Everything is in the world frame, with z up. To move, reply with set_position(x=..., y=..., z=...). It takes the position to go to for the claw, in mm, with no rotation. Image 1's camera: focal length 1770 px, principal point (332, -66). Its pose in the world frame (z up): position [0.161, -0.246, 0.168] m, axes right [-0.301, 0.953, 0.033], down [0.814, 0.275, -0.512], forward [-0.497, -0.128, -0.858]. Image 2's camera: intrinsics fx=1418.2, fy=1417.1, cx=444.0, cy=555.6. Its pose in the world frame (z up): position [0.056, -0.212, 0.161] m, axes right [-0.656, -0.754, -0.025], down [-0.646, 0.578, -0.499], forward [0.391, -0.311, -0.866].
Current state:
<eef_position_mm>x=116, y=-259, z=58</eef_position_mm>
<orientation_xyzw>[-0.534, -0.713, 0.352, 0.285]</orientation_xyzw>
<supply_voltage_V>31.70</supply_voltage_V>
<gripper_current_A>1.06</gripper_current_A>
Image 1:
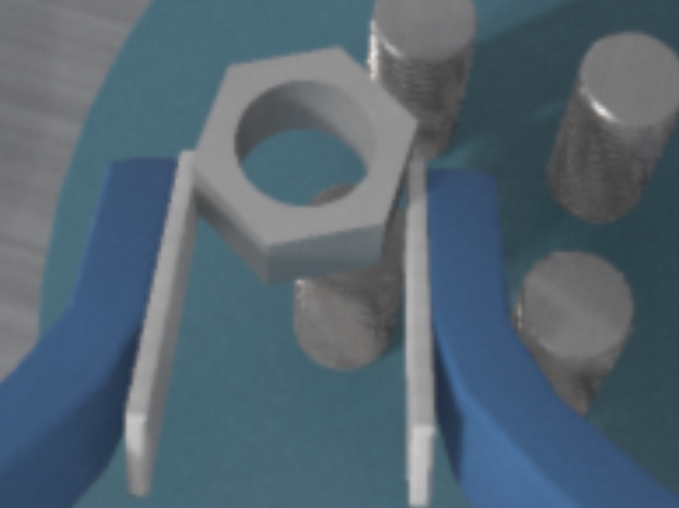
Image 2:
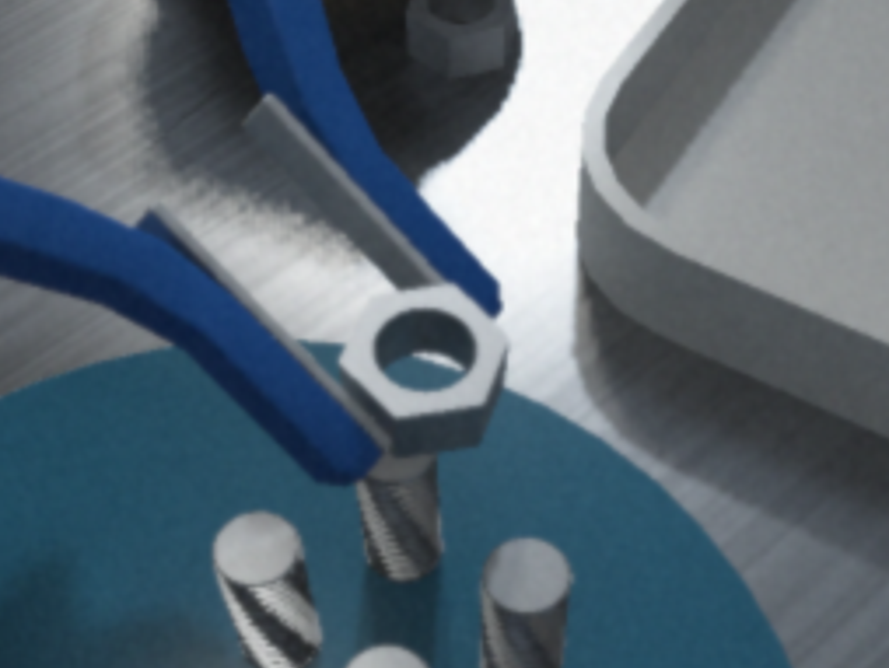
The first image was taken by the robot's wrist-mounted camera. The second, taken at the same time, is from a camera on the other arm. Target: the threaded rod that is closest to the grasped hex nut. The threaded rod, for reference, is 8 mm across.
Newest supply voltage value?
31.70 V
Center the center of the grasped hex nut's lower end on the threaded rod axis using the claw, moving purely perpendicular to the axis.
set_position(x=116, y=-255, z=58)
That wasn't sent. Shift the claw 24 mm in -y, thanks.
set_position(x=116, y=-283, z=58)
